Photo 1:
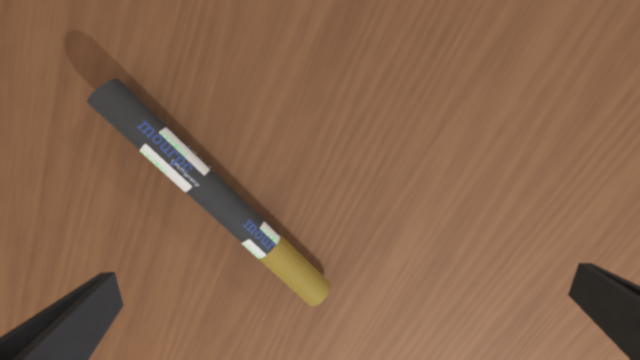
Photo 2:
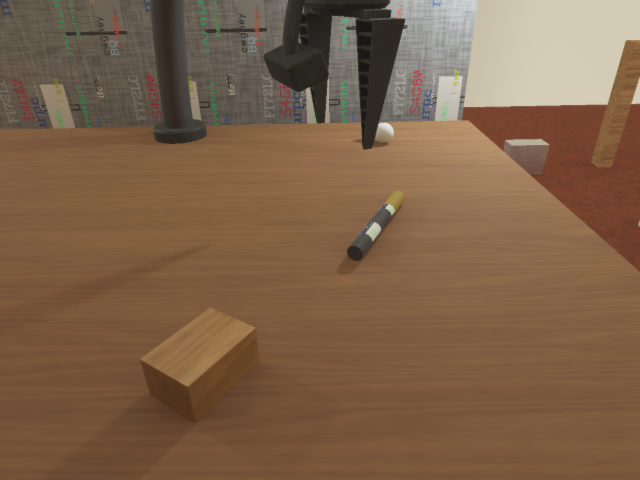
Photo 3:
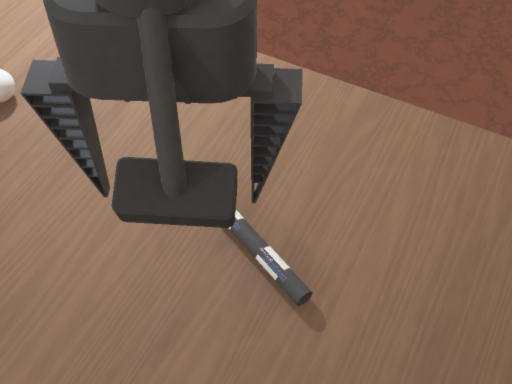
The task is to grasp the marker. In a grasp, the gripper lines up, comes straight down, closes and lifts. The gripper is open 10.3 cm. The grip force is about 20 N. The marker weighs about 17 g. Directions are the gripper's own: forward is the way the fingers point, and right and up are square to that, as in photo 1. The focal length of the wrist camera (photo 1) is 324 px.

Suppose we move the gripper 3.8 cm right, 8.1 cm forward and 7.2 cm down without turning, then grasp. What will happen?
A finger hits the marker on the way in.

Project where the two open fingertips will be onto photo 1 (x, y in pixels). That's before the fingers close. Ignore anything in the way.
(301, 296) and (489, 291)

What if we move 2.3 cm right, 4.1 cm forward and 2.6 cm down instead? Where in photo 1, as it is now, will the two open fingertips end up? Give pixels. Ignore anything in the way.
(256, 270) and (527, 265)

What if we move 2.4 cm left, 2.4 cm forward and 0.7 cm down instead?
(87, 255) and (431, 249)
